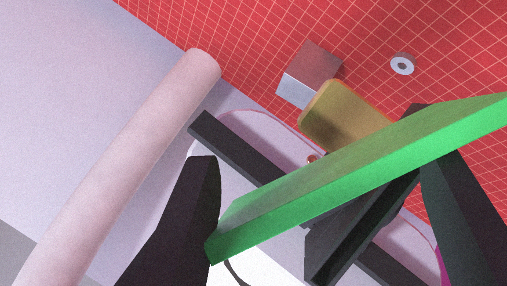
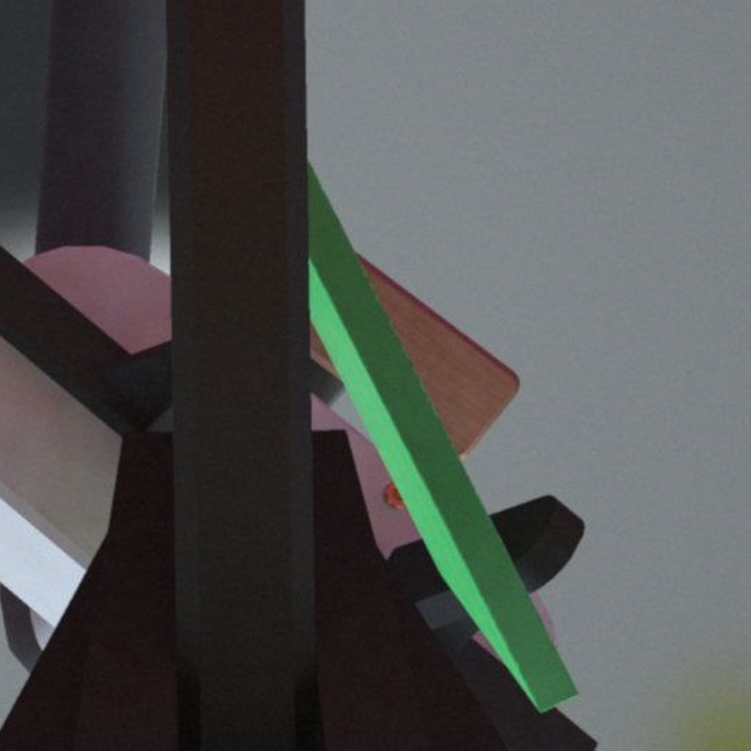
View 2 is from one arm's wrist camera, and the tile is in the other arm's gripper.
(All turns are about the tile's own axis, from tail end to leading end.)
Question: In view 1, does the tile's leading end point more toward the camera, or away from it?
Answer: Away
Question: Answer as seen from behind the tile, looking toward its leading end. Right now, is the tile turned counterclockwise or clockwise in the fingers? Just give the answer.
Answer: Counterclockwise
